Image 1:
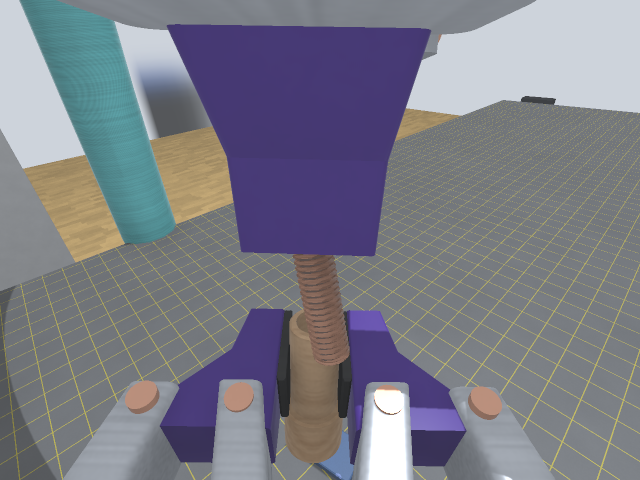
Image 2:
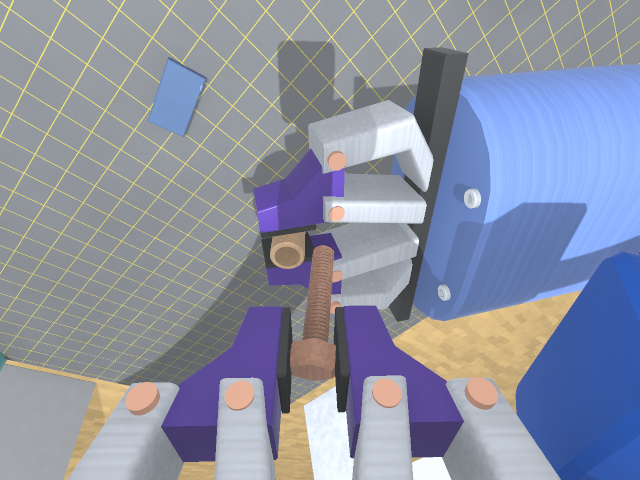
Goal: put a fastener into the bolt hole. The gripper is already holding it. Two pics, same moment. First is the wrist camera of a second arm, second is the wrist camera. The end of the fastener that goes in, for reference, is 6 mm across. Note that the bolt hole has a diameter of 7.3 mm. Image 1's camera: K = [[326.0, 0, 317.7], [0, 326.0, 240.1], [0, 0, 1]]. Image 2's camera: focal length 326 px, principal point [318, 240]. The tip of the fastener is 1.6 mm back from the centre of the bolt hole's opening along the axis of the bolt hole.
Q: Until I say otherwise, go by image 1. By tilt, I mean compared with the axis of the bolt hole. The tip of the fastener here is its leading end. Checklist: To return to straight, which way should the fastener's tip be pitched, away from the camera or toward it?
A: The tip should be pitched 6° away from the camera.
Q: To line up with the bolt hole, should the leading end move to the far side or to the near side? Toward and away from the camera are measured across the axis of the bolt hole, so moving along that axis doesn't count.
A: Far side
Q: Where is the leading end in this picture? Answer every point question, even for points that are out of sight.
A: [331, 354]
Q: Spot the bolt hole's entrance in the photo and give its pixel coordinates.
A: [315, 321]
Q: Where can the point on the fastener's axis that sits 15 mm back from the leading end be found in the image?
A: [315, 267]
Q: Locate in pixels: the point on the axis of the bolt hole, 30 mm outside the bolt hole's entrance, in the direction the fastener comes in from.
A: [318, 160]
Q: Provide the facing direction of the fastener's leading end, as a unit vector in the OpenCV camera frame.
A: [0.17, 0.94, 0.30]
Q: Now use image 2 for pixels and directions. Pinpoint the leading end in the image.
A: [323, 251]
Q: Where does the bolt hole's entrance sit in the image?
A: [287, 256]
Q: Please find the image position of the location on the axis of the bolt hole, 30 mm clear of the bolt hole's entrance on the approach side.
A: [279, 348]
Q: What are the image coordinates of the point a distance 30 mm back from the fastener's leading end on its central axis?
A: [313, 359]
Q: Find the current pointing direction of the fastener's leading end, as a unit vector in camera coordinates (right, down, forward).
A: [0.08, -0.74, 0.67]
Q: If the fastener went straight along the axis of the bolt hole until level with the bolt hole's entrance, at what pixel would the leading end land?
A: [323, 248]
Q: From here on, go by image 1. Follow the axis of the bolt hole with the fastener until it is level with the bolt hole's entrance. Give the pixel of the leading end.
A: [331, 361]
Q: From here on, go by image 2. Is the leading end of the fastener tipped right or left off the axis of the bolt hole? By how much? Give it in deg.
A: Right, 5°
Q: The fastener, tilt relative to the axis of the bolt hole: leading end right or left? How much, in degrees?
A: Right, 5°
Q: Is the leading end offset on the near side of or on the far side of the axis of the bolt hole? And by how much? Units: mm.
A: Near side, 3 mm
